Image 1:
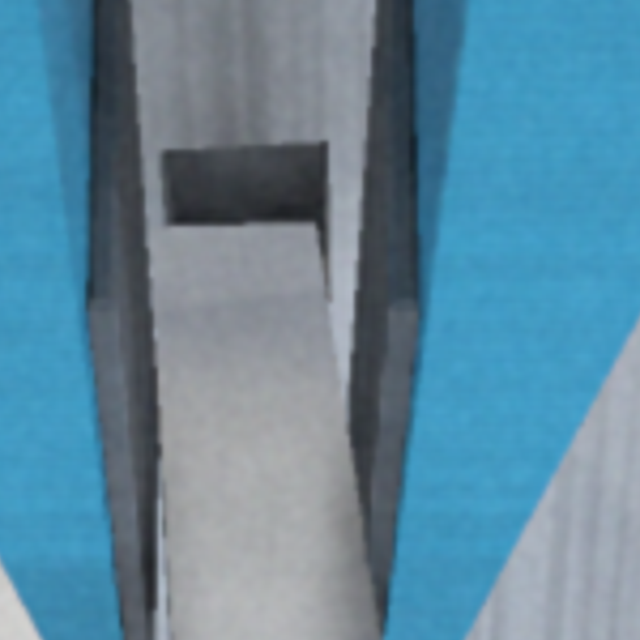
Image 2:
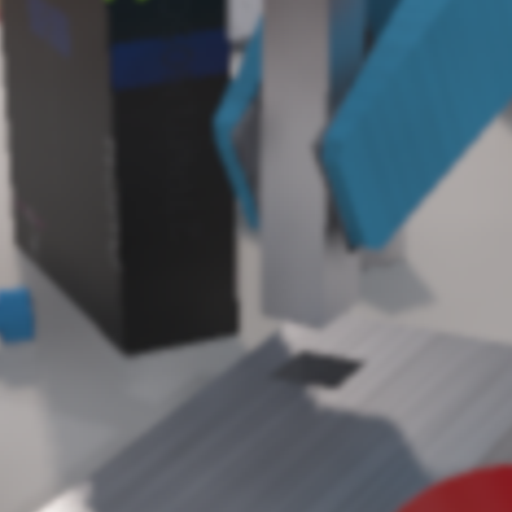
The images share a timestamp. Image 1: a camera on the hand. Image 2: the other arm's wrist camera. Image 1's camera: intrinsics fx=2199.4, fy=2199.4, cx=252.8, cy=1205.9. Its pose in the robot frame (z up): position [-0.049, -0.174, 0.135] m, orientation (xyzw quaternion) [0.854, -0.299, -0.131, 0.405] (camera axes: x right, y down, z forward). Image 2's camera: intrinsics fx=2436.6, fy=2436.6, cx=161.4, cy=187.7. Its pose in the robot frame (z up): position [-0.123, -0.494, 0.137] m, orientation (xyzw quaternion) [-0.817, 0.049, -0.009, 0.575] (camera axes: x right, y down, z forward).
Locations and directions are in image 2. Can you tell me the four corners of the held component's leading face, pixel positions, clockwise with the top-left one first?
[265, 316], [297, 294], [352, 307], [321, 330]
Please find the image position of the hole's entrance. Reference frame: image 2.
[318, 369]
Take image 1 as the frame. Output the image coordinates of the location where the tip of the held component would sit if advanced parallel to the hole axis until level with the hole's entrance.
[230, 232]
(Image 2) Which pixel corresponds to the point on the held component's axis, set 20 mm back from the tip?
[311, 158]
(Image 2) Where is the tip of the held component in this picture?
[309, 312]
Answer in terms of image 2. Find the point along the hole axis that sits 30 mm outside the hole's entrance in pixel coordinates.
[313, 138]
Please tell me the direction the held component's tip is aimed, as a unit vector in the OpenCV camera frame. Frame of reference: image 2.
[0.01, 0.93, 0.36]
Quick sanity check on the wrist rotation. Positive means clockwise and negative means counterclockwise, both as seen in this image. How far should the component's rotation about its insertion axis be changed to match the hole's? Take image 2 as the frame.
-3°
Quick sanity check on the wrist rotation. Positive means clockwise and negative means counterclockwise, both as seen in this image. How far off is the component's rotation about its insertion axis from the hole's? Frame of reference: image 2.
3°
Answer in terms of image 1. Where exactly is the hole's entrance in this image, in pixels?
[247, 229]
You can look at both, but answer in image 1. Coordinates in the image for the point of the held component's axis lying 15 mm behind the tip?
[248, 452]
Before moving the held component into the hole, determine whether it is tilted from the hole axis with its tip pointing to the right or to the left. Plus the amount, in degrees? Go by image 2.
2° left
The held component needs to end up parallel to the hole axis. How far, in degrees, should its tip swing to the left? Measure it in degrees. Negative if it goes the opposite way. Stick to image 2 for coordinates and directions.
-2
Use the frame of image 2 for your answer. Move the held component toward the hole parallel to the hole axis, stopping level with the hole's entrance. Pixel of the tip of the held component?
[310, 368]
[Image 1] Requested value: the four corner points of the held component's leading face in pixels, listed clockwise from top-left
[158, 232], [305, 228], [302, 364], [163, 369]
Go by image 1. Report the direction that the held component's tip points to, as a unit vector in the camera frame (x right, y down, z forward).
[-0.06, -0.77, 0.64]
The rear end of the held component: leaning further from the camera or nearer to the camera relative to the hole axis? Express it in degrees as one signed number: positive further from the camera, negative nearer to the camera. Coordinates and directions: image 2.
-1
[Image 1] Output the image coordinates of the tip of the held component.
[232, 300]
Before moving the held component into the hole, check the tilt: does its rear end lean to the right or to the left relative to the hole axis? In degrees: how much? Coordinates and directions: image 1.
2° right
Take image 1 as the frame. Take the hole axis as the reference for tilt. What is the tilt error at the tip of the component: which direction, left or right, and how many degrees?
Left, 2°
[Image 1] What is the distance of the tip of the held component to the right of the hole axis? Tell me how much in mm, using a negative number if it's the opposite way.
-1.0
